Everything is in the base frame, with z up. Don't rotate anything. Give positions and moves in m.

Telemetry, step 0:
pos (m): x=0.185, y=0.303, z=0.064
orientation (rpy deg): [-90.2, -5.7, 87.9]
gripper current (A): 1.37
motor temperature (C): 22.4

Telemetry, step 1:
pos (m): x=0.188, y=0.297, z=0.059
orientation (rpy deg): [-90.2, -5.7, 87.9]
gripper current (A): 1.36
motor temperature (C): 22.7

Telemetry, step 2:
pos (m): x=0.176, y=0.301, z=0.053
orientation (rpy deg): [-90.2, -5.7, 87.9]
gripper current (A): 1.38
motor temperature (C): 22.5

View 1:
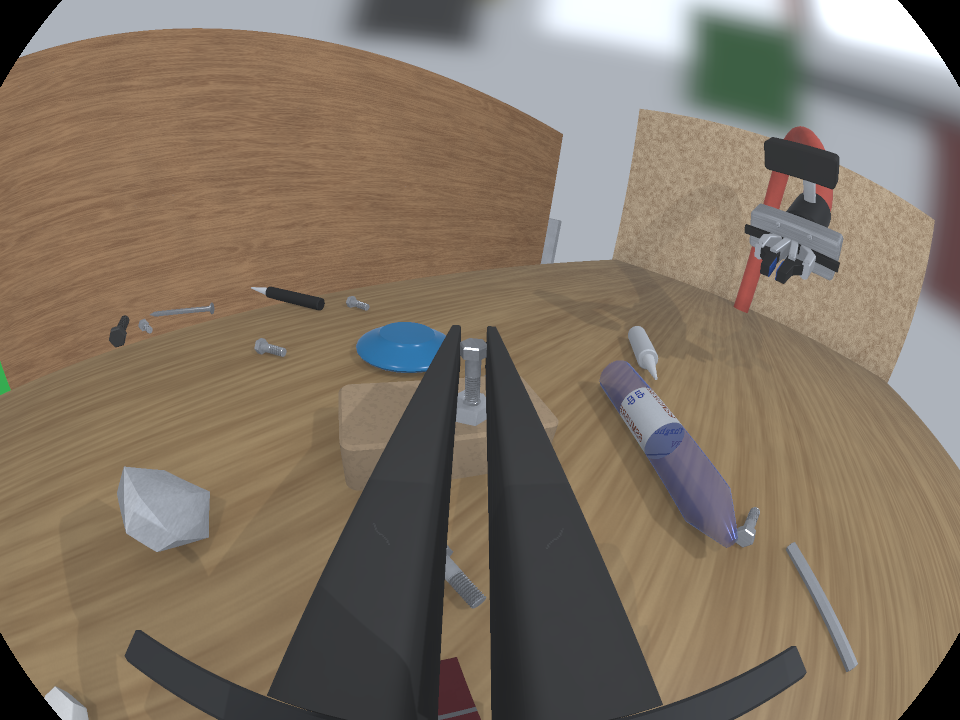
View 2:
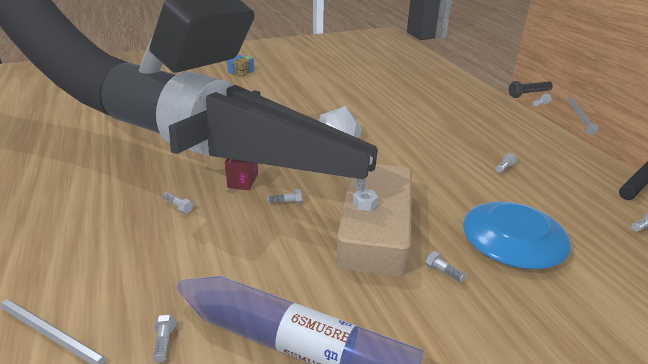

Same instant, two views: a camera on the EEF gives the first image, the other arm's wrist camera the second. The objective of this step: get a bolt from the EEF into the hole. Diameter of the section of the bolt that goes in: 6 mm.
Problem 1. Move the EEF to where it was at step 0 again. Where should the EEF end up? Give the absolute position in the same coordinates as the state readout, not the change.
x=0.185, y=0.303, z=0.064
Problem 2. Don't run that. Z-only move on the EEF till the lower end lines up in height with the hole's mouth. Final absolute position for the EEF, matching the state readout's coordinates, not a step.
x=0.176, y=0.301, z=0.050
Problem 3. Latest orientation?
[-90.2, -5.7, 87.9]
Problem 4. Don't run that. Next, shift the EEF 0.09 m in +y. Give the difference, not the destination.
x=0.000, y=0.090, z=0.000
